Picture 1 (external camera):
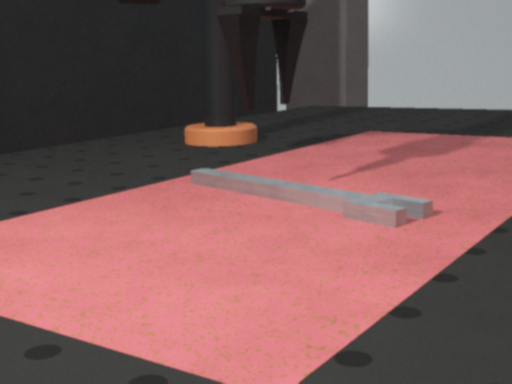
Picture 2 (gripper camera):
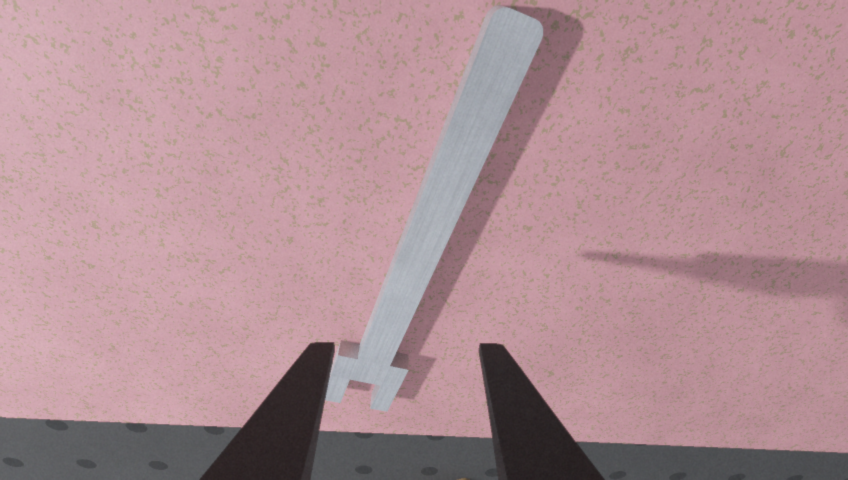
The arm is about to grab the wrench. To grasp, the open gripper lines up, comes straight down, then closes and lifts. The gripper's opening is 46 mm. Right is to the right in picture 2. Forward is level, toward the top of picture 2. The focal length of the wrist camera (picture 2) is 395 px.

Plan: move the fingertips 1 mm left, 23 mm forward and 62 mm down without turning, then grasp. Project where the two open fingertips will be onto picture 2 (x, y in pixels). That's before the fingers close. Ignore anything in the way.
(350, 190) and (460, 192)

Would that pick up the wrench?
No.

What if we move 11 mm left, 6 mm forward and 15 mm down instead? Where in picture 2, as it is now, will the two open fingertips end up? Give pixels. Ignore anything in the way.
(308, 298) and (443, 300)
